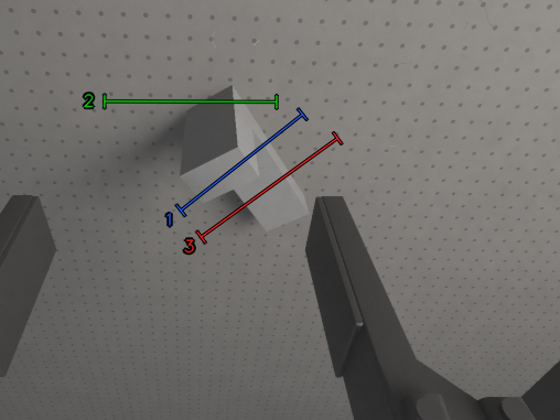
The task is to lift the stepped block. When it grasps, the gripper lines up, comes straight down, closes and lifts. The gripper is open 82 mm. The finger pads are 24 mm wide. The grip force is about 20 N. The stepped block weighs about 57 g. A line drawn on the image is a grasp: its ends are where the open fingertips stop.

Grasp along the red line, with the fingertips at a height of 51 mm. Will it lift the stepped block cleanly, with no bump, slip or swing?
No.
